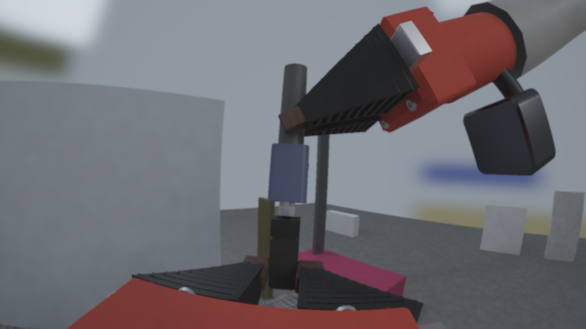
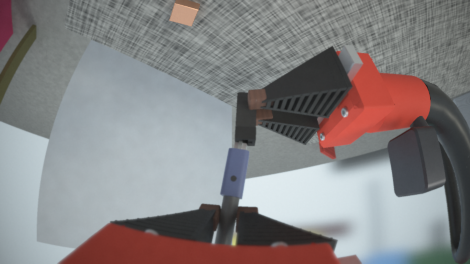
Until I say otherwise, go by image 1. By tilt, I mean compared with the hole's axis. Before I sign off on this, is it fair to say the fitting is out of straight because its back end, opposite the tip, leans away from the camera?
Yes
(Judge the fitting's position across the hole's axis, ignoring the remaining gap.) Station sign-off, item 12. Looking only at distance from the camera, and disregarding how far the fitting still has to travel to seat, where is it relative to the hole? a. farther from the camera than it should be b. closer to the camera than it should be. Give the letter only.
a
